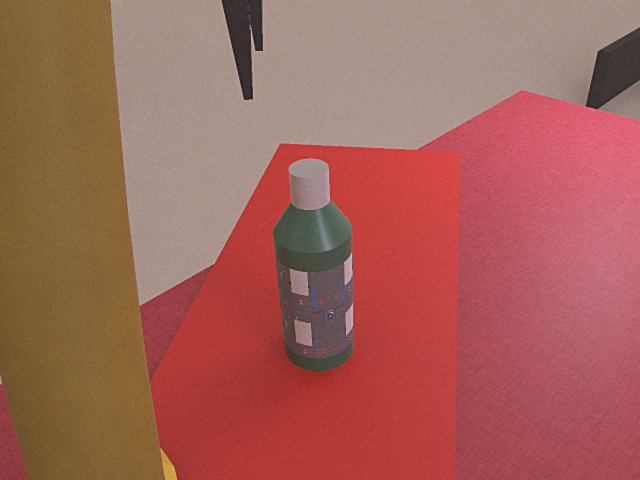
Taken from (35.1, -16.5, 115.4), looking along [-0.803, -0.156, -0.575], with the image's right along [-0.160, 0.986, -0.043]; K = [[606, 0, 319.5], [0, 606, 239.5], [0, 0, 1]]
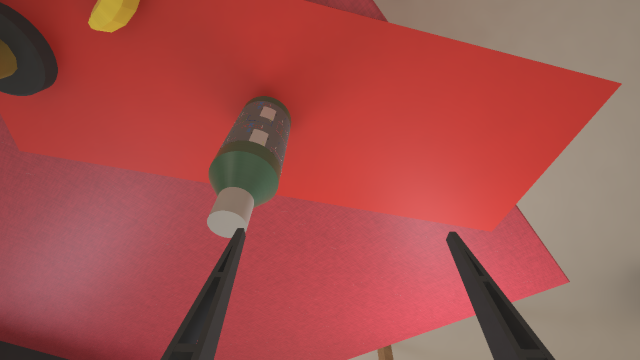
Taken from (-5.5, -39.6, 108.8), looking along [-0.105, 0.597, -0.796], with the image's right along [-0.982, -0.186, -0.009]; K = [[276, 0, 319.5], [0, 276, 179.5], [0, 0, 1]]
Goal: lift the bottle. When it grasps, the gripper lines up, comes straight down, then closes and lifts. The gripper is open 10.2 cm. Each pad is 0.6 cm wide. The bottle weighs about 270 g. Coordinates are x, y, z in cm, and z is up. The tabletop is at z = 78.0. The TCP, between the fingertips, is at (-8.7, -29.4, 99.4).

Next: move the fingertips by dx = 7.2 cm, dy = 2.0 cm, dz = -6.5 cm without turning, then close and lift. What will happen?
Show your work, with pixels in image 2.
Open fingertips: (161, 168) and (306, 170)
Their height above the table: 15.0 cm
Way in: clear.
Between the pads: nothing. They close 1.5 cm to the side of it.
Answer: The fingers miss it, and close on air.
